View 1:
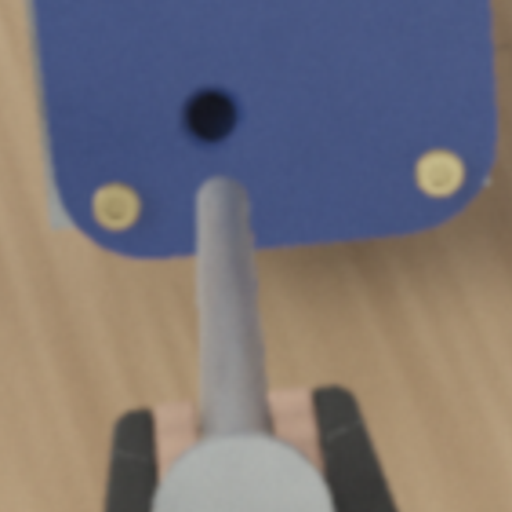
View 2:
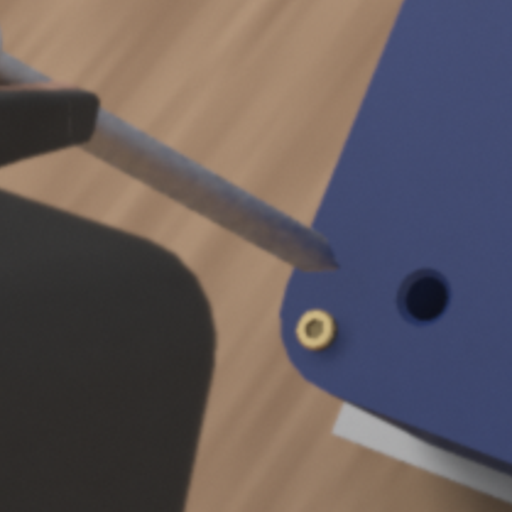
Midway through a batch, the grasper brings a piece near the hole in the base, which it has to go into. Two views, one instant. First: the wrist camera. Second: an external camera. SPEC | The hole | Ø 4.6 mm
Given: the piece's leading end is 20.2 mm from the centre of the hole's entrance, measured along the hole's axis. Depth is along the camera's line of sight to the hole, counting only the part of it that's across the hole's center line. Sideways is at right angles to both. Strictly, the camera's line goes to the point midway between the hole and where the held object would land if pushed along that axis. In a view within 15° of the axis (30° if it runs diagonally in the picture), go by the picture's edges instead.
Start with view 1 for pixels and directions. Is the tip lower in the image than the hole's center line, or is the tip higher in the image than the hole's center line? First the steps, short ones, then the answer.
Tip at (221, 185), hole at (212, 118)
Gap along the axis ≈ 20.2 mm
Pushed straight in, it lands at (214, 137)
Its miss has a component of 18.7 px toward the bottom of the picture
Scale that way ≈ 11.03 px/mm
Offset = 18.7 / 11.03 = 1.7 mm
Answer: lower

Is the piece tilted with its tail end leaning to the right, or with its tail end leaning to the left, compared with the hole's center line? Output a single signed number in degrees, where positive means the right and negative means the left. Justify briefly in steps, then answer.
Tip at (221, 185)
50 mm back along its center line: (232, 365)
If it were straight, that would be at (249, 364)
The difference has a component of 16.2 px to the left
At about 16.64 px/mm, that's 16.2 / 16.64 = 1.0 mm
Its tail end leans asin(1.0 / 50) = 1° that way, so its tip points to the right
Answer: -1
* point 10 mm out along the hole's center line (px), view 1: (215, 140)
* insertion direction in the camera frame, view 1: [0.04, -0.30, 0.95]
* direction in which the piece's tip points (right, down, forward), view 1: [0.05, -0.30, 0.95]
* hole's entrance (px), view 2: (423, 297)
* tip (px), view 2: (336, 267)
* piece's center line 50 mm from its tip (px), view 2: (96, 131)
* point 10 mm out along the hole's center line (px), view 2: (384, 274)
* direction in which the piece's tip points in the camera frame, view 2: [0.34, 0.20, 0.92]
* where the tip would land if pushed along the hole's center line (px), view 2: (417, 313)

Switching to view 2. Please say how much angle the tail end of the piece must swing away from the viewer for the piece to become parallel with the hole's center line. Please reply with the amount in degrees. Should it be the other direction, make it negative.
-1

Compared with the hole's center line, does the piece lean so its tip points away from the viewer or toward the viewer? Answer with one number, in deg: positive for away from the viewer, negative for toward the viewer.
-1
